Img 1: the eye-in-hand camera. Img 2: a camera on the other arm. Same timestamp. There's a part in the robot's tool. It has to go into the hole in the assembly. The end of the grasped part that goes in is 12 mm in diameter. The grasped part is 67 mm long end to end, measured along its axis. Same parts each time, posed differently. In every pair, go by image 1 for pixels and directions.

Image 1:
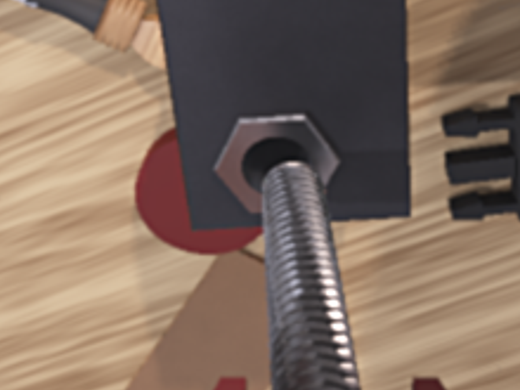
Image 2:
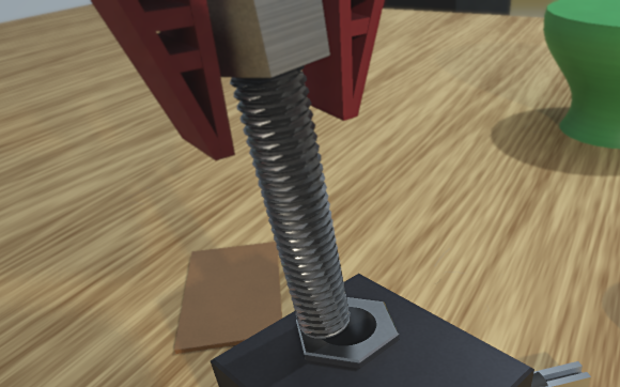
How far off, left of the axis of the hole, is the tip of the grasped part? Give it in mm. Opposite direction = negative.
-3.2

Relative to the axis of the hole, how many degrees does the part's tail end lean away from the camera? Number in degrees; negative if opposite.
0

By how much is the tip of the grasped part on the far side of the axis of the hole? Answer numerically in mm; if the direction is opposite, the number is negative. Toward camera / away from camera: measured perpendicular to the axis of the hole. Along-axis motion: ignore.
3.8

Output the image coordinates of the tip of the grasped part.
(292, 186)

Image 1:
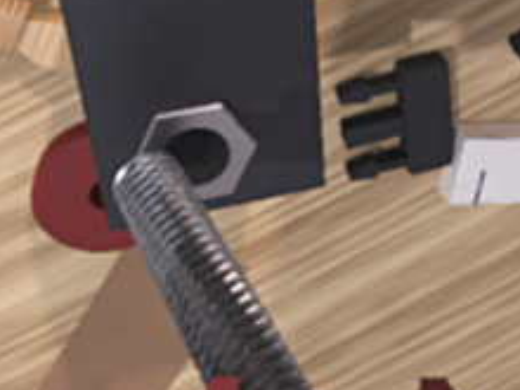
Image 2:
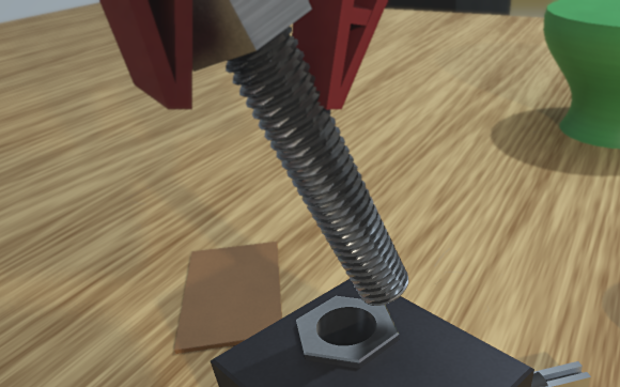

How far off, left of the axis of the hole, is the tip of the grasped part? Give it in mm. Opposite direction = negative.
9.4

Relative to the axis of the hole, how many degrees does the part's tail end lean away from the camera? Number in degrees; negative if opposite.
8

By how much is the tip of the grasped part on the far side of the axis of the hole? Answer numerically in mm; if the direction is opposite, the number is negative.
-2.9

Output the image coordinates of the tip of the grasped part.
(145, 176)
